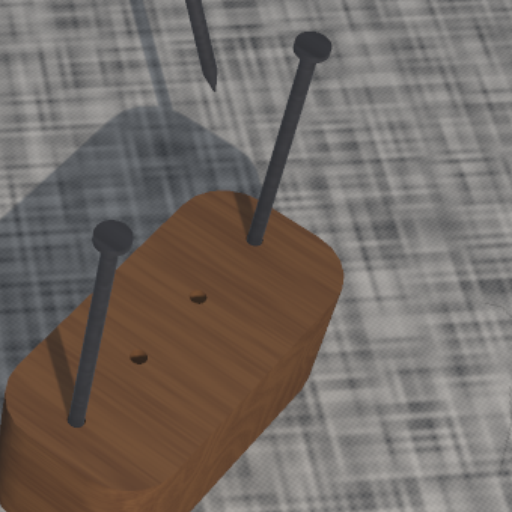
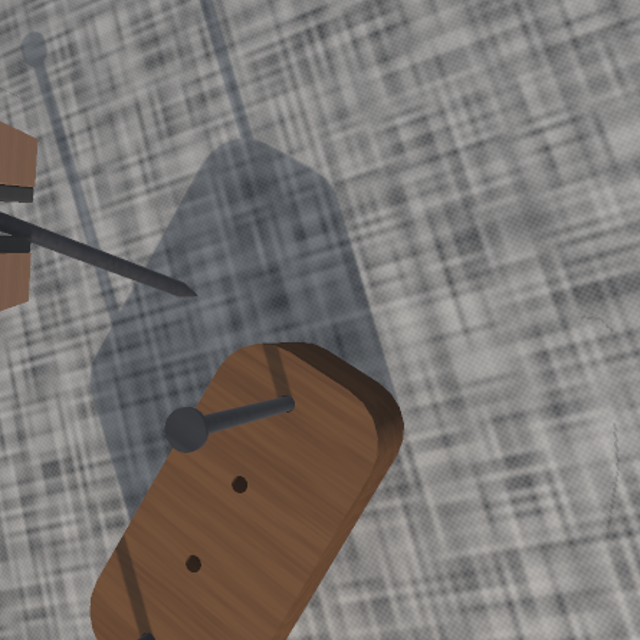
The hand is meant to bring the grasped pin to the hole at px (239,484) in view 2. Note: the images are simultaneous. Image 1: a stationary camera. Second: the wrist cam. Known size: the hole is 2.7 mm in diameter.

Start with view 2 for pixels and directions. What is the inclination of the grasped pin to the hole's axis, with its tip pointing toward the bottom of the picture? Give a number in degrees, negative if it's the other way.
+17.2
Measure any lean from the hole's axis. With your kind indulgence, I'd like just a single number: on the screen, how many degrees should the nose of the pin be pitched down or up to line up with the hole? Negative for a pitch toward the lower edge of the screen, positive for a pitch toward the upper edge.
+17.2°
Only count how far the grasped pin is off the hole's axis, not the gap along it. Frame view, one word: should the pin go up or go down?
down
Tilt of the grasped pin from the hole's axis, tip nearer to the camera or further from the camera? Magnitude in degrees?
Nearer, 19.8°
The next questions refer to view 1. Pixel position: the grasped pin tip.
(214, 91)
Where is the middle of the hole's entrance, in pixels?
(198, 296)
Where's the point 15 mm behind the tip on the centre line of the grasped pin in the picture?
(194, 6)
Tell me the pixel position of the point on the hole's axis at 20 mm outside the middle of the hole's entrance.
(221, 211)
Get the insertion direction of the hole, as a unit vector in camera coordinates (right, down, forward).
[-0.04, 0.55, 0.83]
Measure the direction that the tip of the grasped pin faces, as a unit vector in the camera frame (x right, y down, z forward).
[0.30, 0.74, 0.60]
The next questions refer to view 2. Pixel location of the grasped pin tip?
(196, 295)
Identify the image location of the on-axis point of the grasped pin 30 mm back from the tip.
(40, 236)
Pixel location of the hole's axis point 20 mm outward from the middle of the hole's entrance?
(192, 506)
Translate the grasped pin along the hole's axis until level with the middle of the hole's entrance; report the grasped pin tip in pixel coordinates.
(227, 298)
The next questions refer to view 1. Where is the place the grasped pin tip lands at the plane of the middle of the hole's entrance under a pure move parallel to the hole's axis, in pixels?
(199, 152)
